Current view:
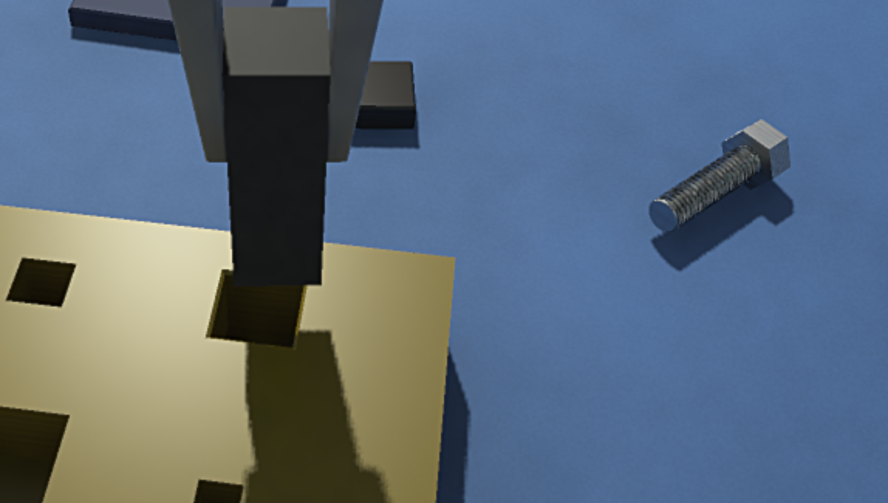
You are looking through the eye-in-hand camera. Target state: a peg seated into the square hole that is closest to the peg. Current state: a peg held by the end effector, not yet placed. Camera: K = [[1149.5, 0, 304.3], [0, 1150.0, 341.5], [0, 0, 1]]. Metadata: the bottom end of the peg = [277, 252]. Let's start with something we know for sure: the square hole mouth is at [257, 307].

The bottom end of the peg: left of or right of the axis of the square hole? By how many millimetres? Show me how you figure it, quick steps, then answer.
Bottom at [277, 252], square hole at [257, 307]
Gap along the axis ≈ 14.2 mm
Pushed straight in, it lands at [277, 304]
Its miss has a component of 19.8 px right
Scale that way ≈ 5.5 px/mm
Offset = 19.8 / 5.5 = 3.6 mm
So: 3.6 mm right
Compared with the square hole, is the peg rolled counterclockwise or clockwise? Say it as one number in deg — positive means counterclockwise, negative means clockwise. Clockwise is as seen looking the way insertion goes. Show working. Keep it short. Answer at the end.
Across its bottom, its midline runs from [234, 252] to [320, 252]
Matched to the square hole, that would run from [235, 247] to [319, 257]
So it's rolled about 9° counterclockwise
So: 9
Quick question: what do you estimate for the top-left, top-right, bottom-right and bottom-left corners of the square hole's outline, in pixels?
[224, 271], [304, 281], [292, 345], [209, 335]
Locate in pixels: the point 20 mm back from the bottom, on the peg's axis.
[276, 169]
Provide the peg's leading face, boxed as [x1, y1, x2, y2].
[233, 220, 321, 286]
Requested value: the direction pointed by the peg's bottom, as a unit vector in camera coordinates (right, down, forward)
[-0.02, 0.60, 0.80]
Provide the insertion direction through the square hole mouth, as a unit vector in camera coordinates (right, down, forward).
[-0.02, 0.60, 0.80]
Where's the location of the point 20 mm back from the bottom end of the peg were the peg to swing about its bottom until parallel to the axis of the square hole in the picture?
[276, 169]
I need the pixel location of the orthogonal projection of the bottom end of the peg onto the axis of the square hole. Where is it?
[256, 256]
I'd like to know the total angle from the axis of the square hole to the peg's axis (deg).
0
